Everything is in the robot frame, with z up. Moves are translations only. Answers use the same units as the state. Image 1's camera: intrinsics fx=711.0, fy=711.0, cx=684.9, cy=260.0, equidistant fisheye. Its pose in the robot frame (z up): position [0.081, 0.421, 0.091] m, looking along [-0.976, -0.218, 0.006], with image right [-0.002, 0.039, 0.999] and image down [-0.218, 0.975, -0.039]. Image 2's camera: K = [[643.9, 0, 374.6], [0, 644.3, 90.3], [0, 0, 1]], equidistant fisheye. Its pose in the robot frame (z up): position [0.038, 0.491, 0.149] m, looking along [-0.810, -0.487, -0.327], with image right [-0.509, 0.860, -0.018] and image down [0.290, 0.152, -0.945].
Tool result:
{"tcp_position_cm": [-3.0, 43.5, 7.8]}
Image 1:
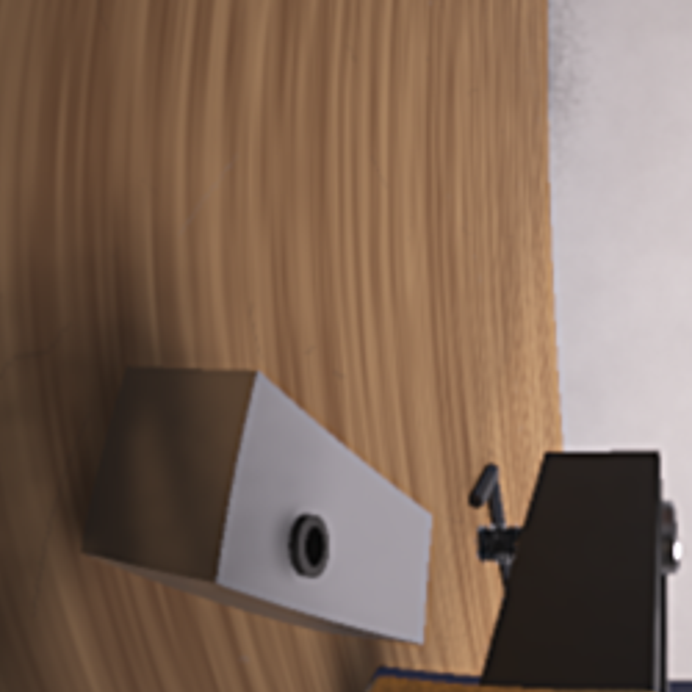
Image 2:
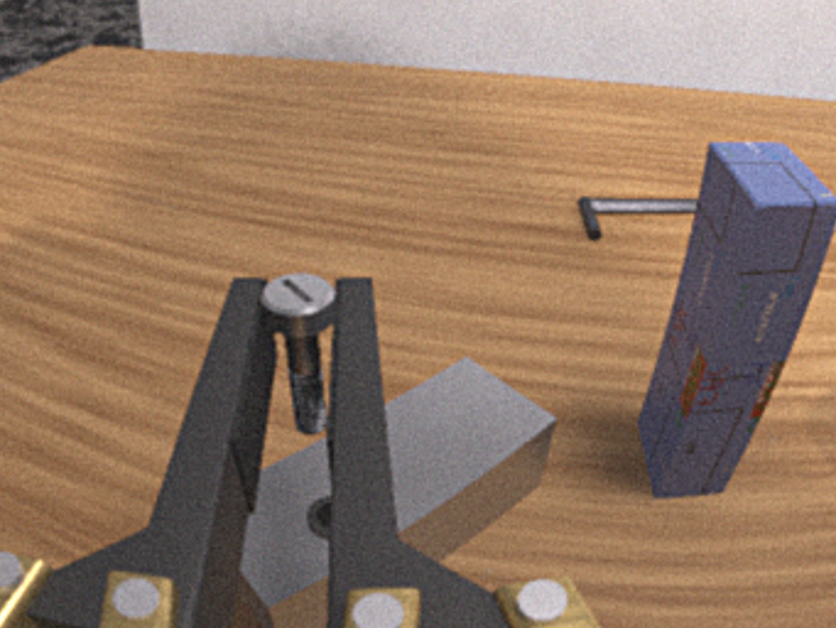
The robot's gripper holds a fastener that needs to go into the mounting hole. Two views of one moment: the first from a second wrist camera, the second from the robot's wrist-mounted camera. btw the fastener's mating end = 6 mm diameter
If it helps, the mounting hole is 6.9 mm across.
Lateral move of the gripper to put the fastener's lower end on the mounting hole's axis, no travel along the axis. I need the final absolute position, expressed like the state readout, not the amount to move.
[-3.0, 43.7, 7.8]

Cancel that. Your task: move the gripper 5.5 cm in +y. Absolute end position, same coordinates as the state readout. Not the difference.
[-3.0, 49.0, 7.8]
